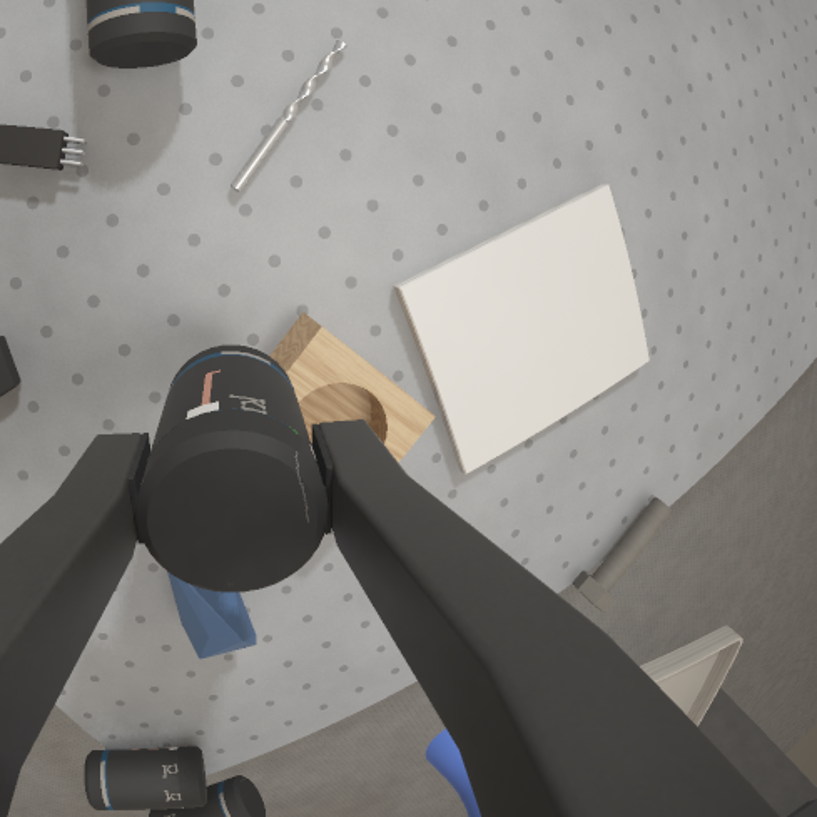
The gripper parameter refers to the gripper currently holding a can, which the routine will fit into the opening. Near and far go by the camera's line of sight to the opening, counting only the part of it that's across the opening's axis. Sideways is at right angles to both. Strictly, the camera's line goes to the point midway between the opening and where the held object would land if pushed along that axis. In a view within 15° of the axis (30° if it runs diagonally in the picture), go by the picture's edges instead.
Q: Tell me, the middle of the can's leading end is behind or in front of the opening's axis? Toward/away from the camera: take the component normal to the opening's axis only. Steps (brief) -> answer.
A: Leading end at (231, 404), opening at (337, 434)
Gap along the axis ≈ 23.1 mm
Pushed straight in, it lands at (224, 377)
Its miss has a component of 103.0 px toward the viewer
Scale that way ≈ 3.29 px/mm
Offset = 103.0 / 3.29 = 31.3 mm
Final answer: in front
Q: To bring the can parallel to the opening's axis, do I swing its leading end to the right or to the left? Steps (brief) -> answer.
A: Leading end at (231, 404)
50 mm back along its center line: (232, 516)
If it were straight, that would be at (259, 504)
The difference has a component of 29.3 px to the left
At about 6.32 px/mm, that's 29.3 / 6.32 = 4.6 mm
Its back end leans asin(4.6 / 50) = 5° that way, so its leading end points to the right
Final answer: left
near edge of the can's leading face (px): (205, 357)
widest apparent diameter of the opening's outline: 107 px
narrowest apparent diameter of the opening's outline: 95 px
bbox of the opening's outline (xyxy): [284, 382, 387, 482]
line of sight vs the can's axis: 21 deg
